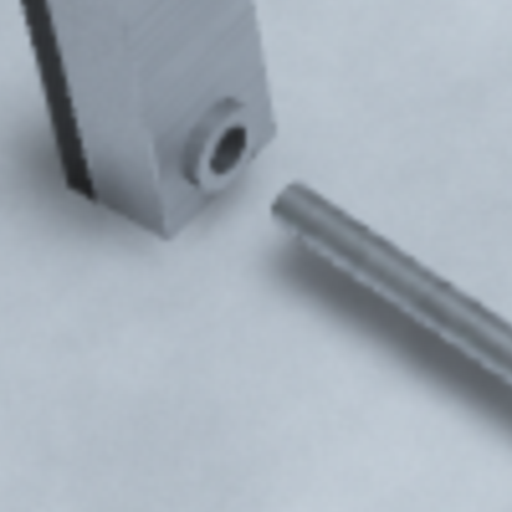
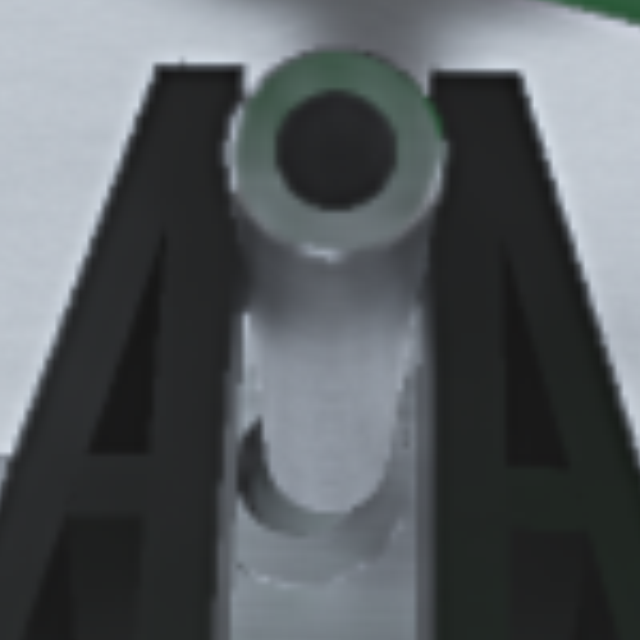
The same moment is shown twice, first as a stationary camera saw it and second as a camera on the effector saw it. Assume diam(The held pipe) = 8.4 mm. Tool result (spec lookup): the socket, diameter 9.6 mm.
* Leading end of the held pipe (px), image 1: [287, 202]
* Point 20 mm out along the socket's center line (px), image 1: [320, 202]
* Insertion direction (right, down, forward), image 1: [-0.83, -0.46, 0.33]
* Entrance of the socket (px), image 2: [299, 470]
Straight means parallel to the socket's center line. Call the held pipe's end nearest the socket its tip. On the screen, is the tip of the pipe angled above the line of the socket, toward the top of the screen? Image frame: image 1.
Yes
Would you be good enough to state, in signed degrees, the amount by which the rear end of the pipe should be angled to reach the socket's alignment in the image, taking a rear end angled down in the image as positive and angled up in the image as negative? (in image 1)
-4°
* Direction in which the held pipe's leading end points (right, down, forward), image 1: [-0.78, -0.51, 0.36]
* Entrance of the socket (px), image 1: [228, 150]
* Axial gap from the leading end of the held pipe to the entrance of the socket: 16 mm
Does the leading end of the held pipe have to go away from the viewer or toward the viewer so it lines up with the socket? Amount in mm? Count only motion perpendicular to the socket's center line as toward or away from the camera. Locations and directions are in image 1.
Away, 2 mm
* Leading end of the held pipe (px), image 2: [327, 450]
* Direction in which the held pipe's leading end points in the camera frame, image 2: [0.05, 0.19, 0.98]
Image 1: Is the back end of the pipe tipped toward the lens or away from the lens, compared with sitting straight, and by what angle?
Toward the lens, 2°
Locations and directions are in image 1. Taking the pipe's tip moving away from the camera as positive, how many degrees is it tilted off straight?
2°
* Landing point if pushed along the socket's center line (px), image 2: [343, 474]
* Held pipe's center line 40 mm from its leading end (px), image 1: [465, 323]
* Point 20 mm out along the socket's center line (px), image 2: [274, 438]
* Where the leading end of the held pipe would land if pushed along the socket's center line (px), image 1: [216, 161]
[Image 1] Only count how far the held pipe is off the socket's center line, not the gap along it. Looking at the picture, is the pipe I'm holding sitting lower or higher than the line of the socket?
lower
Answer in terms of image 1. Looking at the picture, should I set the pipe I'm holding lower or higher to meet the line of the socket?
higher
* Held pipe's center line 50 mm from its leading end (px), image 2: [330, 342]
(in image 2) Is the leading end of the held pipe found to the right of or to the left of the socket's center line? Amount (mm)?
Right, 3 mm
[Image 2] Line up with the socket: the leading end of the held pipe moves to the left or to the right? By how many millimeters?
Left, 3 mm
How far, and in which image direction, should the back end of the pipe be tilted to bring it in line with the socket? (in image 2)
4° to the left
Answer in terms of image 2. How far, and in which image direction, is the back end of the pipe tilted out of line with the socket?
4° to the right
